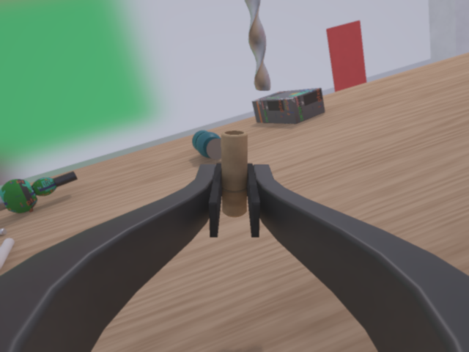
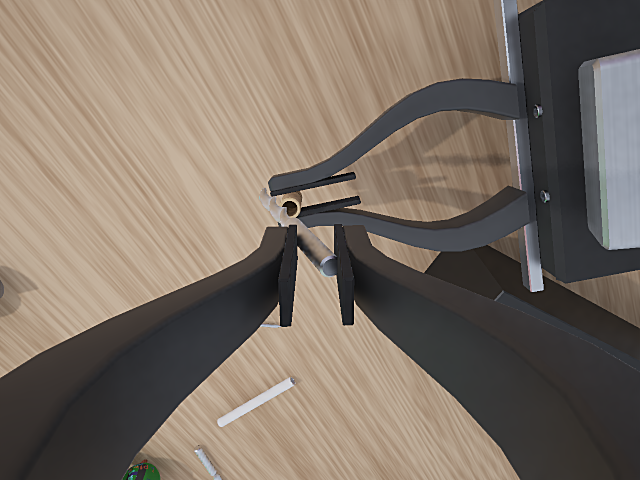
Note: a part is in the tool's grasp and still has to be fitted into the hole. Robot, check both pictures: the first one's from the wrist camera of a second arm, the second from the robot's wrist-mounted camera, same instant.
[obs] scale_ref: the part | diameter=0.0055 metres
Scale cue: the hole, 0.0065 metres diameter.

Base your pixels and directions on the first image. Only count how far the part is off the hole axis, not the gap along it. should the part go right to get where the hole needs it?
no

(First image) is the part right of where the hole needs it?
yes

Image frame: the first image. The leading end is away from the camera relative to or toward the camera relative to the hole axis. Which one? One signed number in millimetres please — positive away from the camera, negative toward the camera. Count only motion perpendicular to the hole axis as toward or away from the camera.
7.7

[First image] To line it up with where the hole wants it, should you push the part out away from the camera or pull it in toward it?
Pull in

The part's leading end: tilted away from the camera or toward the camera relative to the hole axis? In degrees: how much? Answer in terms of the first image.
Away, 18 degrees

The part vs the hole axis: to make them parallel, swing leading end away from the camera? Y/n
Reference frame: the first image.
No

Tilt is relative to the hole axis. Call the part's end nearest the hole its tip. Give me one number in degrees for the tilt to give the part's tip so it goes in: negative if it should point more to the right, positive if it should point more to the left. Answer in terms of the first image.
+9°
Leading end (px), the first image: [263, 89]
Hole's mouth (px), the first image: [234, 132]
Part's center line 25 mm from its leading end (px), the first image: [253, 8]
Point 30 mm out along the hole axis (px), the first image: [234, 33]
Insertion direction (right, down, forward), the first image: [0.00, 0.94, 0.35]
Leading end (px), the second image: [262, 194]
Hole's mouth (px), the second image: [289, 208]
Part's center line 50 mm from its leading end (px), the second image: [303, 238]
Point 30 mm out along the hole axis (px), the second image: [285, 224]
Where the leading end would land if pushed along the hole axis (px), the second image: [266, 189]
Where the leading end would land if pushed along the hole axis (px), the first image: [262, 128]

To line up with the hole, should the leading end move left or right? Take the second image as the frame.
Right

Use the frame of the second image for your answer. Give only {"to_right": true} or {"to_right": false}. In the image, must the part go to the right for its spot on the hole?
{"to_right": true}
